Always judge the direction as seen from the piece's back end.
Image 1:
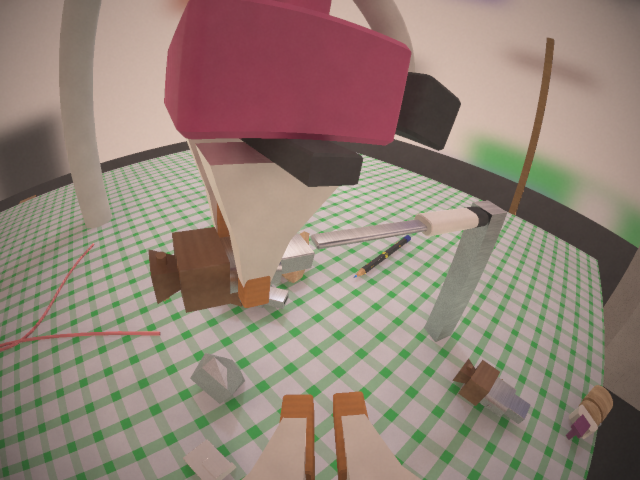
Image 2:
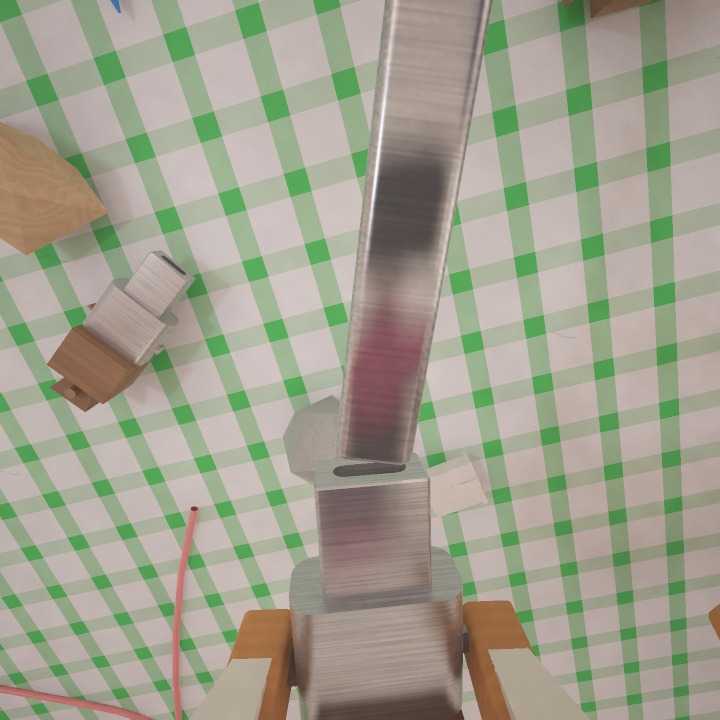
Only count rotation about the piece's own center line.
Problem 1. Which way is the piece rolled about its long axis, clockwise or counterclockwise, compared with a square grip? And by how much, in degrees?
5° clockwise

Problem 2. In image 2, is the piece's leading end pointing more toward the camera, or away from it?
toward

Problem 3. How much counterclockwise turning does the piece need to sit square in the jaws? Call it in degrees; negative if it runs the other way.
+5
